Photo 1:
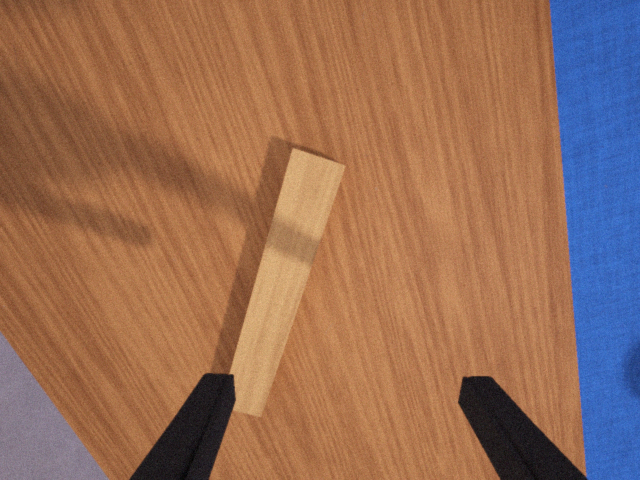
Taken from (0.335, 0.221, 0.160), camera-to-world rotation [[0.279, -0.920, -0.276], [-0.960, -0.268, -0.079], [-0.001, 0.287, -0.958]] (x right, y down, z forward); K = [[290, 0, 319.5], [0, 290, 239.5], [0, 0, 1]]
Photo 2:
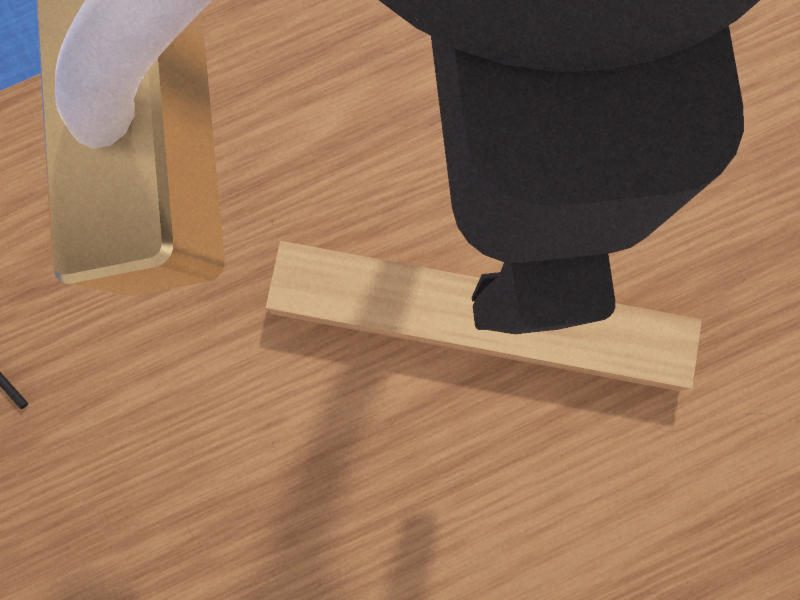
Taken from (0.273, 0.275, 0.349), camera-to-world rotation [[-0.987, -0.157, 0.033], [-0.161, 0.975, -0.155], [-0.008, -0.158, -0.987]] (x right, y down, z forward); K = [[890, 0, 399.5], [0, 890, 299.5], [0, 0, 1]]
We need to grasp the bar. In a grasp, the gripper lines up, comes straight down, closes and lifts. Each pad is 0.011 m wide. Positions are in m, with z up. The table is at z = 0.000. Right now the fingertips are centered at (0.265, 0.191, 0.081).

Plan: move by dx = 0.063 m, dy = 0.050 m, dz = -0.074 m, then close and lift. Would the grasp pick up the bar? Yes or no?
Yes

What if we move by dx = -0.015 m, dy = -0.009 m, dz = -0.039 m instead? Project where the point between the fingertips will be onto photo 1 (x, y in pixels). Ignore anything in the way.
(348, 353)
